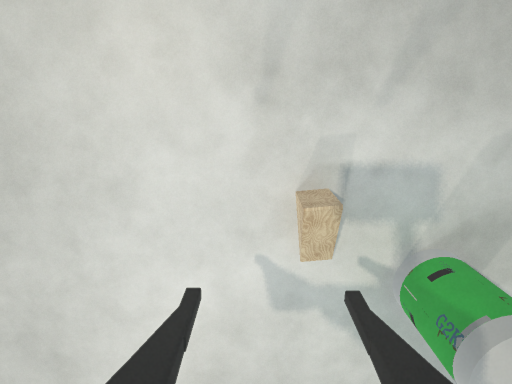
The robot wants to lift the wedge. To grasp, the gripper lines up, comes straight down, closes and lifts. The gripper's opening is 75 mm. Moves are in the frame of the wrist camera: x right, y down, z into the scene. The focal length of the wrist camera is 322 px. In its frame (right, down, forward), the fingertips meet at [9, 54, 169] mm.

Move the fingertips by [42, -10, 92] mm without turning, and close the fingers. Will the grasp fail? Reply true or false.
false

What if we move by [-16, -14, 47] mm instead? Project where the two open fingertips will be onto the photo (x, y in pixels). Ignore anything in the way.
[190, 250] and [301, 252]

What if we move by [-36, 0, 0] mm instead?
[132, 293] and [275, 295]
